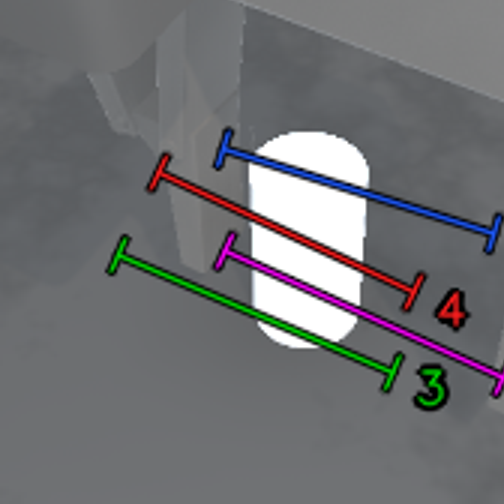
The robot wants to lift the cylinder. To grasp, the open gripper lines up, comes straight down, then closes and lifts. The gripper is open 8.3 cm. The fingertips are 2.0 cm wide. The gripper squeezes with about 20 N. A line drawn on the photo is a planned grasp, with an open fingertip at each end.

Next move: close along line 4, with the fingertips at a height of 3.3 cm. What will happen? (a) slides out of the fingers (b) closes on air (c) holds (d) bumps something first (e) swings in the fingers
c
